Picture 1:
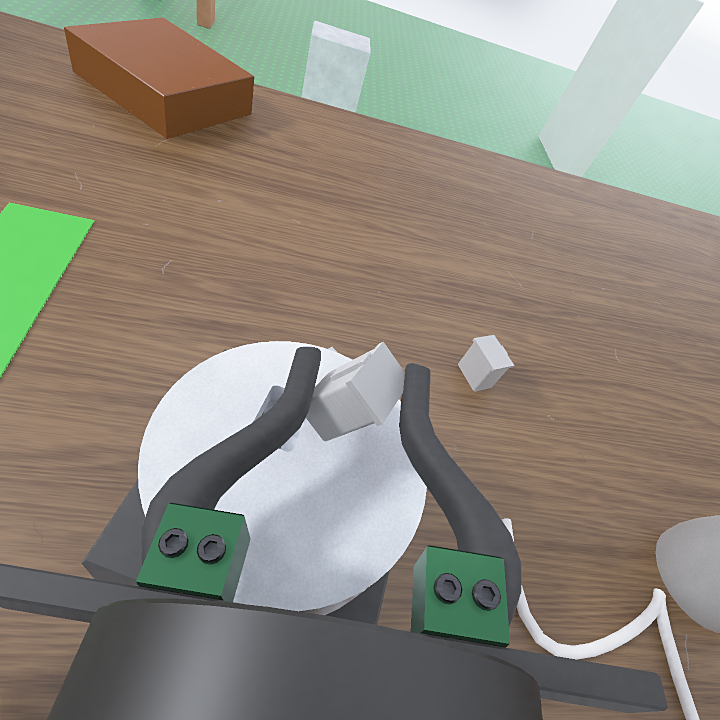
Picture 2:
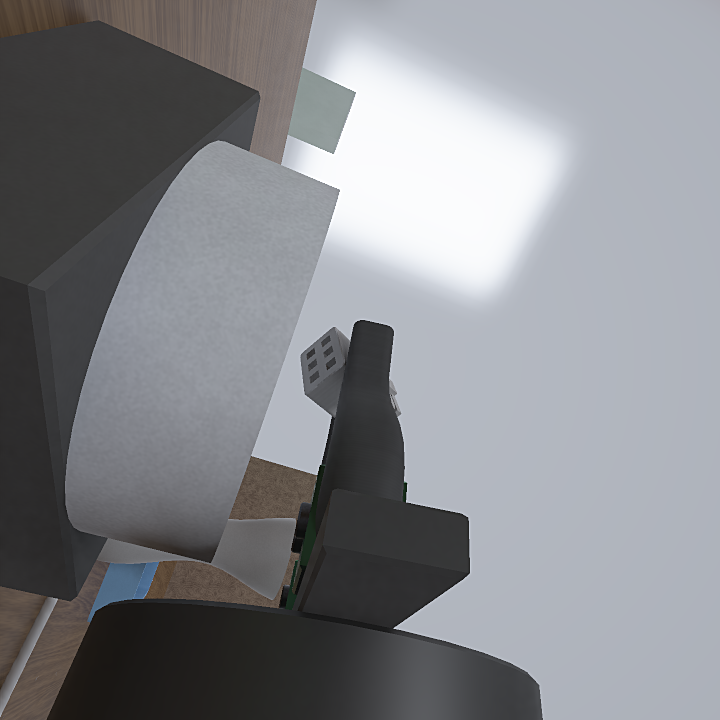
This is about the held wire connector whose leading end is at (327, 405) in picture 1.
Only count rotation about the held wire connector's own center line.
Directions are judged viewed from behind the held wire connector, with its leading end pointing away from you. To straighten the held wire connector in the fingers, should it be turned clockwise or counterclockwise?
Counterclockwise
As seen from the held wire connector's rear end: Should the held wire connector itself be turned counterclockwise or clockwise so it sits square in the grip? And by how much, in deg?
Counterclockwise, 26°
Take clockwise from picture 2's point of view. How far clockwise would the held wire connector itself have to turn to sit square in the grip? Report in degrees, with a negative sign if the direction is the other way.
+26
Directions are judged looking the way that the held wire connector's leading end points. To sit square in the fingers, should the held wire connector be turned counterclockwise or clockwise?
Counterclockwise
